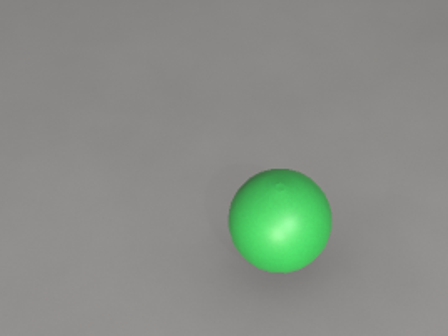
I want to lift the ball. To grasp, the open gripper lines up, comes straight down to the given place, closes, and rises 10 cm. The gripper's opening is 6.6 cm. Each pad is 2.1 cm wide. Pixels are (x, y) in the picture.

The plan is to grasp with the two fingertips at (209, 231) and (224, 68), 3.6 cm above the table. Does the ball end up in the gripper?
No
